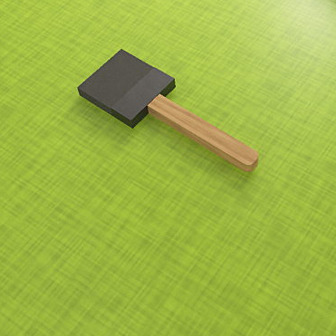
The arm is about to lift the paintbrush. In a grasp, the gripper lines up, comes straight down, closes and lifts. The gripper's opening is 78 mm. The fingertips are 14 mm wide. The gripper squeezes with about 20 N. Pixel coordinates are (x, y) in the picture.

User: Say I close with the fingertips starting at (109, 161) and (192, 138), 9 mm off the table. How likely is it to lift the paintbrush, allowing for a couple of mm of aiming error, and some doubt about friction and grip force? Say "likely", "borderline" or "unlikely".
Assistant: unlikely
